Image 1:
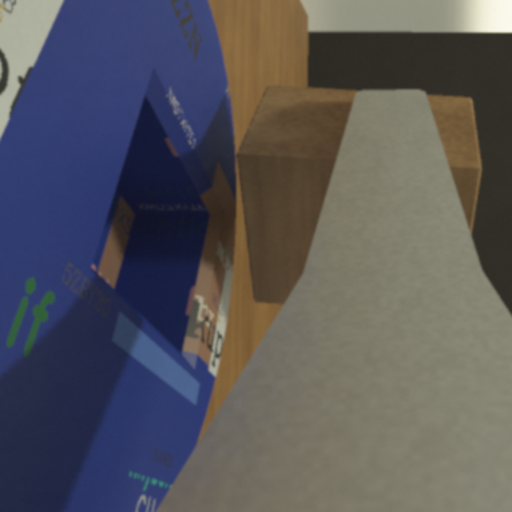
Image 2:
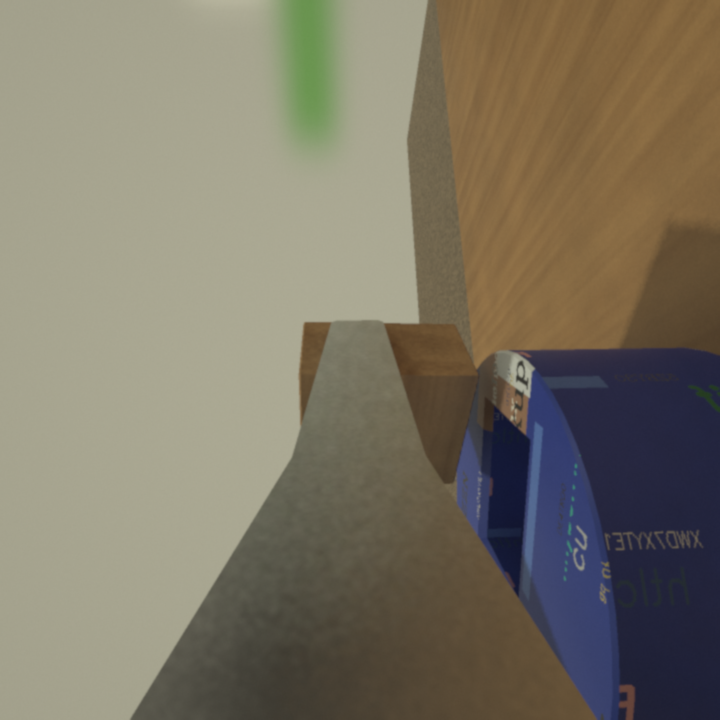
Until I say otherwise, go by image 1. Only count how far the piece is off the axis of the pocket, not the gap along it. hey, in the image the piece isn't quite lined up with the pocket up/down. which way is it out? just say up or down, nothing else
up

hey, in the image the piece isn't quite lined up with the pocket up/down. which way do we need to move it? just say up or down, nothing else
down

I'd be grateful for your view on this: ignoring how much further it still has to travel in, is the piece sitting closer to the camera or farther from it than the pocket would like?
farther

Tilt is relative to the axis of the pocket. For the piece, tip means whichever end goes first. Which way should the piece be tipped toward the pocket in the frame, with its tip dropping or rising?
dropping

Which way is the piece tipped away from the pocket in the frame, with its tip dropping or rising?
rising
